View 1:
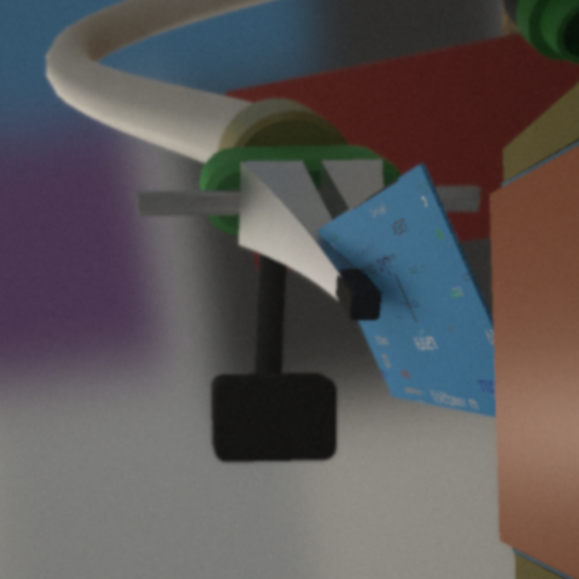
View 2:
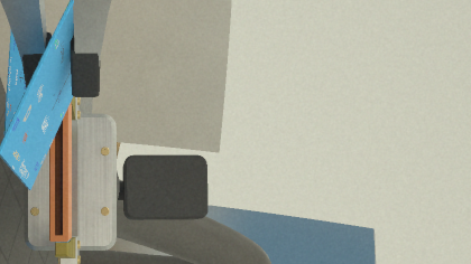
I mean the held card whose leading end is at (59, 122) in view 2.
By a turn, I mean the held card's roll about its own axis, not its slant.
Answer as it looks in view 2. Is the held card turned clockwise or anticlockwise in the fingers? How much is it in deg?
24° clockwise
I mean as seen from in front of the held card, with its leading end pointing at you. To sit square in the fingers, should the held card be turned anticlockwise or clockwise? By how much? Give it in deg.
24° clockwise
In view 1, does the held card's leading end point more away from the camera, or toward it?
Toward
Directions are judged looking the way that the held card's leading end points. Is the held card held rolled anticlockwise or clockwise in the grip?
Clockwise
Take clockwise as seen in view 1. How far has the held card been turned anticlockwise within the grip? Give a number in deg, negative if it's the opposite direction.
24
